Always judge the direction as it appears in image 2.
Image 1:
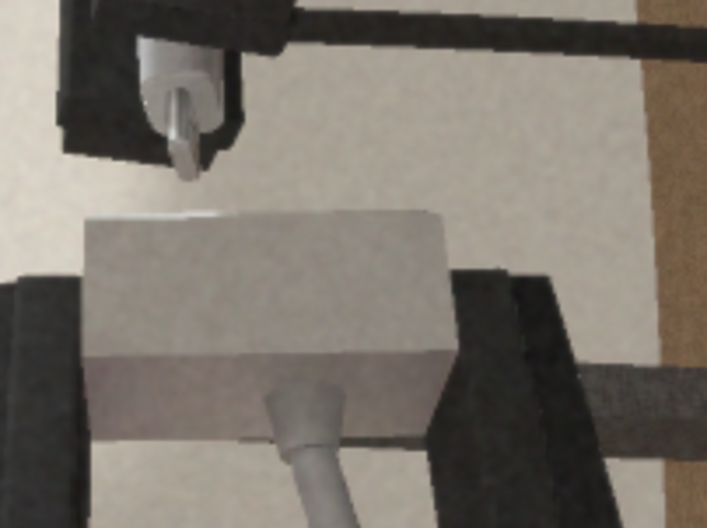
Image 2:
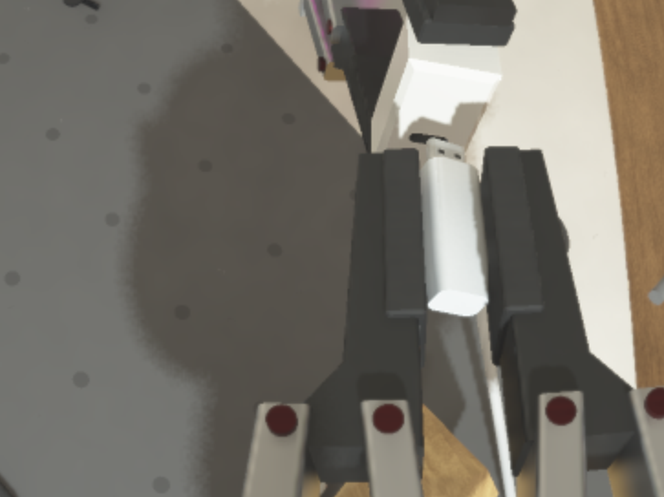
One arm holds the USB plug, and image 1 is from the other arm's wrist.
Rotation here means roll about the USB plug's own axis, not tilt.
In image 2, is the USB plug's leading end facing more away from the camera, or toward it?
away
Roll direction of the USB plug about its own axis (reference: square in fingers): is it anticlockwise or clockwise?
clockwise
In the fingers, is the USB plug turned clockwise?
yes
